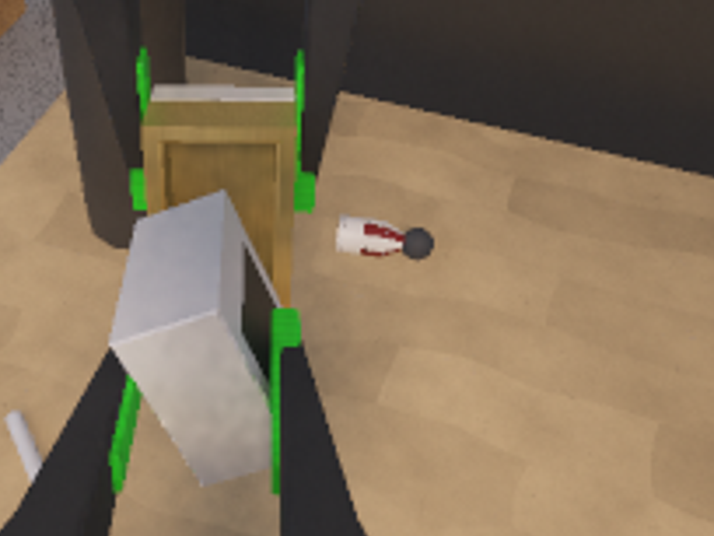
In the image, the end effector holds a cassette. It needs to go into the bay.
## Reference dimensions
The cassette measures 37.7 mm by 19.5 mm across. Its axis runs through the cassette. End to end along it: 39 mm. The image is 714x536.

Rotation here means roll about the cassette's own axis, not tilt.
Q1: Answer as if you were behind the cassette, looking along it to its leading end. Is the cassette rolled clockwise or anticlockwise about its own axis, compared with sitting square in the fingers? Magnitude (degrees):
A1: anticlockwise, 22°
